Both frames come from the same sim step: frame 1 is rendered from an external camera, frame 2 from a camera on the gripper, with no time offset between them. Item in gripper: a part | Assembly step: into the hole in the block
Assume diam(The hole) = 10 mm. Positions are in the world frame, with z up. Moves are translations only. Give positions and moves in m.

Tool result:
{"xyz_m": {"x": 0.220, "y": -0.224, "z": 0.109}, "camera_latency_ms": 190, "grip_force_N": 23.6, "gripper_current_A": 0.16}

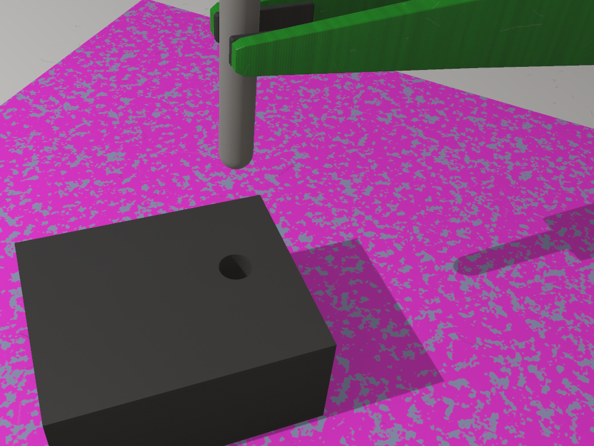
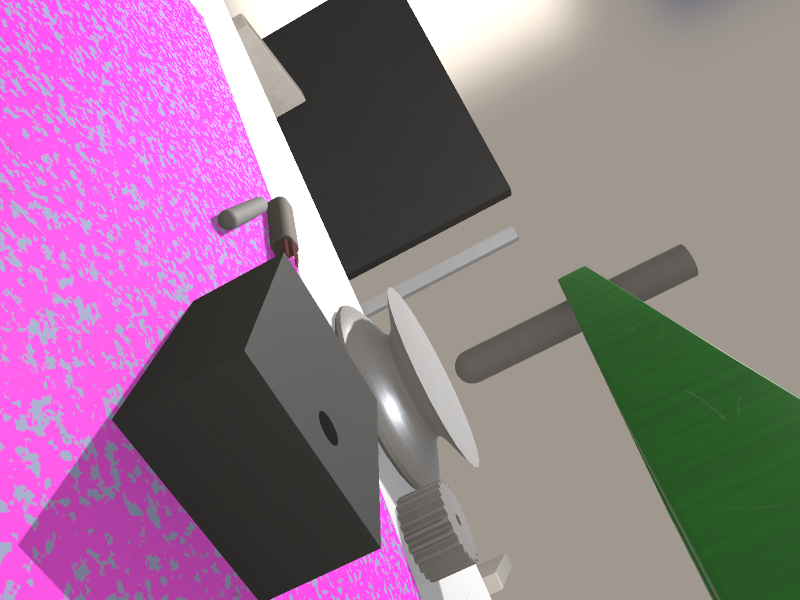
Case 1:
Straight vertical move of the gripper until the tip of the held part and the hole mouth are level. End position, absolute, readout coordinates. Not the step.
{"x": 0.220, "y": -0.224, "z": 0.072}
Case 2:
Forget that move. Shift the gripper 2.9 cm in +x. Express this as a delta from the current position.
{"x": 0.029, "y": 0.000, "z": 0.000}
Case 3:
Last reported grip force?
23.6 N
